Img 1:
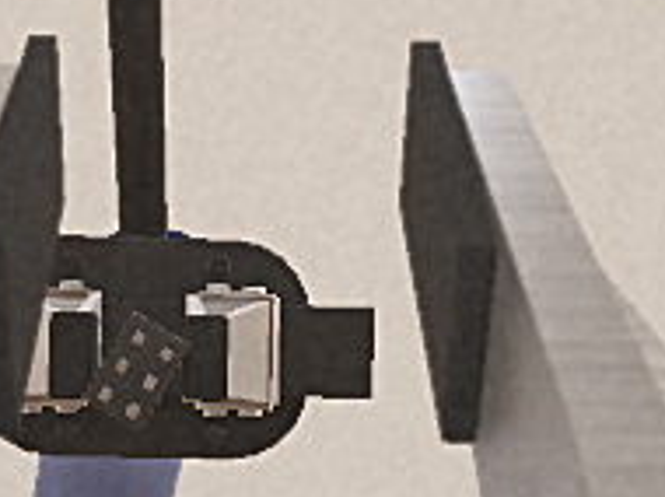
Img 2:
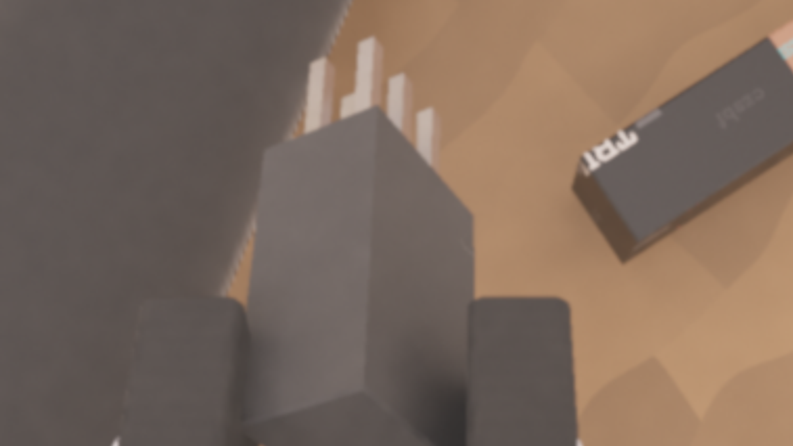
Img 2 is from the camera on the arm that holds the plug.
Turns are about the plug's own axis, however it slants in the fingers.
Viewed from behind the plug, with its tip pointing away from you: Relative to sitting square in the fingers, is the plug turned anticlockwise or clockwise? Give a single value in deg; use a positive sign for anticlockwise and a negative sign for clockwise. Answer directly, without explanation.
29

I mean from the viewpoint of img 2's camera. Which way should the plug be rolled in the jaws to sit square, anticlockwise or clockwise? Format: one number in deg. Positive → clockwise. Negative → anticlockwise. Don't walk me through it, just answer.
29

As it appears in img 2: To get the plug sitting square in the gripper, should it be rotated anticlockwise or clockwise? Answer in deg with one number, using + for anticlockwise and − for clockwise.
-29

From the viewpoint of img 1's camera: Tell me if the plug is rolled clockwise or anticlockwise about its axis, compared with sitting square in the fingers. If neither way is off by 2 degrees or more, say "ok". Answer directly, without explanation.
Clockwise

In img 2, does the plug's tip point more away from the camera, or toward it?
Away
